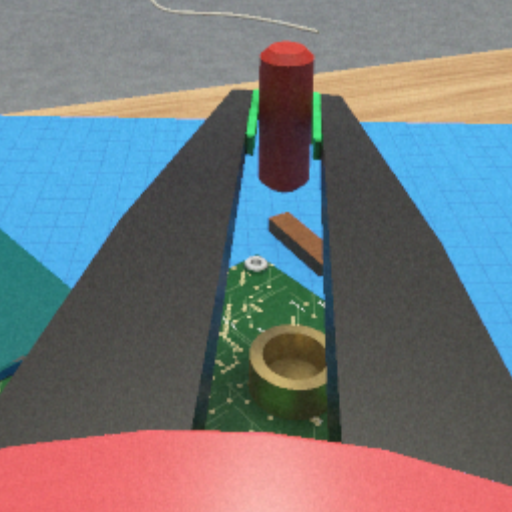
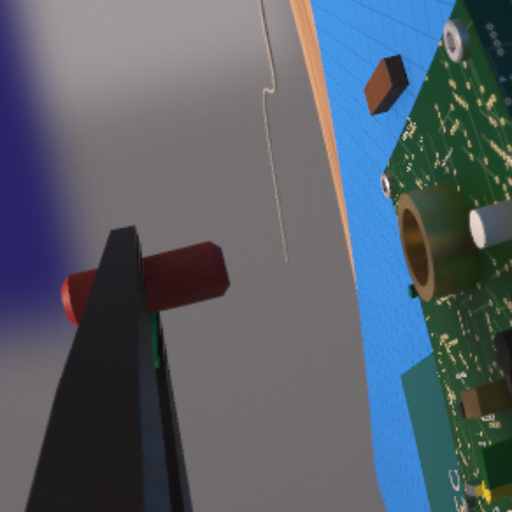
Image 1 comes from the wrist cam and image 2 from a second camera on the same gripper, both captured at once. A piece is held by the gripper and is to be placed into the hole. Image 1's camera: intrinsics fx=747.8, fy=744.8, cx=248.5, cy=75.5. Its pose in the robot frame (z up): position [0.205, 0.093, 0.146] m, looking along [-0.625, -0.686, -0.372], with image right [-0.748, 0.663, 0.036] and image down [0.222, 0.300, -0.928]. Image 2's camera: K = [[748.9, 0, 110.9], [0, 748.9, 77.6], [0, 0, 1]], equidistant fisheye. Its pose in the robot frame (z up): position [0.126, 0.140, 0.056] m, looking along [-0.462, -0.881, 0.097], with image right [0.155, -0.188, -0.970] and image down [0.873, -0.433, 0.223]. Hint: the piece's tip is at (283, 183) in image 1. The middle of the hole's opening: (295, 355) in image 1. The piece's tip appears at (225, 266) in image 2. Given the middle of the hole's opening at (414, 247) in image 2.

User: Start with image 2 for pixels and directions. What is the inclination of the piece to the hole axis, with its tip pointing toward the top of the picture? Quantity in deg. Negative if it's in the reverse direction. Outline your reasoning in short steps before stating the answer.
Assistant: Tip at (225, 266)
30 mm back along its center line: (87, 299)
If it were straight, that would be at (86, 294)
The difference has a component of 5.0 px toward the bottom of the picture
At about 4.64 px/mm, that's 5.0 / 4.64 = 1.1 mm
Its tail end leans asin(1.1 / 30) = 2° that way, so its tip points toward the top of the picture
Answer: 2
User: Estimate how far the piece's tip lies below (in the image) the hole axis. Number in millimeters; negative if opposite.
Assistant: -5.5
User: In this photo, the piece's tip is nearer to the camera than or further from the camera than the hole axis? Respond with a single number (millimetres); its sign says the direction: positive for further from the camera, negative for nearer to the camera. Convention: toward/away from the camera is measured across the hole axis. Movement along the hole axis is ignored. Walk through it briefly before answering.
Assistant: Image 2: tip at (225, 266), hole at (414, 247)
Image 1: tip at (283, 183), hole at (295, 355)
Let g be the gap along the axis, d the offset away from image 2's camera, and s the offset downward in image 2
s ≈ -5.5 mm
In image 2 it looks 38.9 mm out along the axis: 0.97 g + 0.24 d = 38.9
In image 1 it looks -5.8 mm across the axis (right is positive): -0.6 d - 0.8 s = -5.8
Solving: g = 35.9 mm, d = 17.0 mm
Answer: 17.0
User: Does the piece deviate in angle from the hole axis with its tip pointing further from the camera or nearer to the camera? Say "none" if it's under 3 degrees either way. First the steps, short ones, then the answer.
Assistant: If it were straight, the piece would be seen about 90° from end-on
It's seen about 90° from end-on
Its tail end leans 90 - 90 = 0°
Answer: none
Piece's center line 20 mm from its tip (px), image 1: (285, 107)
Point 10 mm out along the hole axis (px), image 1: (297, 321)
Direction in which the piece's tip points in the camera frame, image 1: [-0.01, 0.92, 0.39]
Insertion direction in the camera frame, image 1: [-0.04, 0.93, 0.37]
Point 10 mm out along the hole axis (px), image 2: (365, 260)
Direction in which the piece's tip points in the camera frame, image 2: [0.96, -0.26, -0.08]
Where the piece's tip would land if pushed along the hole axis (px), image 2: (390, 226)
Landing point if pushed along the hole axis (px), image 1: (276, 306)
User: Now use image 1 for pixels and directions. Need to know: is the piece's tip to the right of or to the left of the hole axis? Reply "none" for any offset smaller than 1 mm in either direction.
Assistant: Left
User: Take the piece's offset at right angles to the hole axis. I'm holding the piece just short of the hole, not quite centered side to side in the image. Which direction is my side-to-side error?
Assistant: Leftward.
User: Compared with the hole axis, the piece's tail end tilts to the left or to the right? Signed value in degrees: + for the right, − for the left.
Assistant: -2
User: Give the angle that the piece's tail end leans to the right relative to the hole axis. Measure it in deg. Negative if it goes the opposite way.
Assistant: -2
